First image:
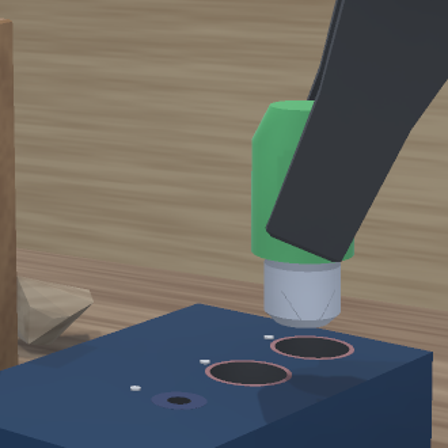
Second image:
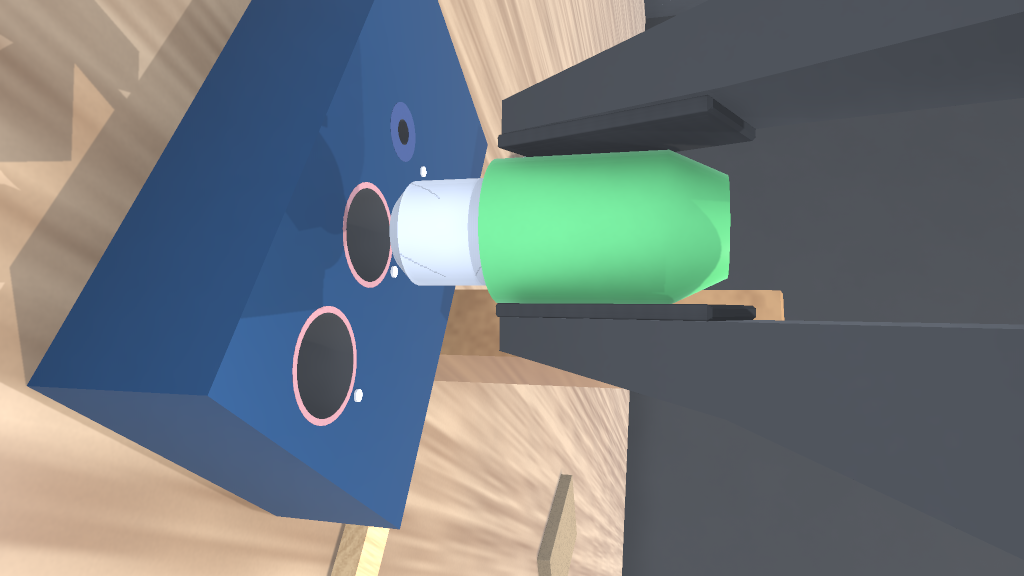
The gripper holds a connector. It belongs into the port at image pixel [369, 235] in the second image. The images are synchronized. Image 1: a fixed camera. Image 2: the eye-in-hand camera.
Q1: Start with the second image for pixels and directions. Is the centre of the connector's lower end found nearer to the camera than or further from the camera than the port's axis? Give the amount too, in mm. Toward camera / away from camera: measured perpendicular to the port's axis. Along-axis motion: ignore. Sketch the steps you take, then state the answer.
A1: The second image: leading end at [405, 233], port at [369, 235]
The first image: leading end at [301, 320], port at [248, 373]
Let g be the gap along the axis, d the offset away from the second image's camera, and s the offset downward in the second image
s ≈ -0.1 mm
In the second image it looks 5.0 mm out along the axis: 0.89 g + 0.46 d = 5.0
In the first image it looks 10.2 mm across the axis (right is positive): -1.0 d - 0.08 s = 10.2
Solving: g = 10.9 mm, d = -10.2 mm
=> nearer, 10.2 mm

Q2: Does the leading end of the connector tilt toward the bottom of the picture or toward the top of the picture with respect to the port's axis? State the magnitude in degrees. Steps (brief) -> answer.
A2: Leading end at [405, 233]
30 mm back along its center line: [619, 229]
If it were straight, that would be at [619, 229]
The difference has a component of 0.0 px toward the top of the picture
At about 7.78 px/mm, that's 0.0 / 7.78 = 0.0 mm
Its tail end leans asin(0.0 / 30) = 0° that way
=> 0 degrees
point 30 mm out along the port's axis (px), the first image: [248, 226]
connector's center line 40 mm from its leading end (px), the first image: [303, 121]
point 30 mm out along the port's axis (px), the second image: [552, 231]
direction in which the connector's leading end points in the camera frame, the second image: [-0.96, 0.00, 0.27]
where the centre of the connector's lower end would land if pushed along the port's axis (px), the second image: [336, 235]
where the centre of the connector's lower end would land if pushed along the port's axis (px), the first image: [301, 374]

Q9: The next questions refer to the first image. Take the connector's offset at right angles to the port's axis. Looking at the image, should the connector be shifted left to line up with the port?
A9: Yes

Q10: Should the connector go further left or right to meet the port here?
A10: left
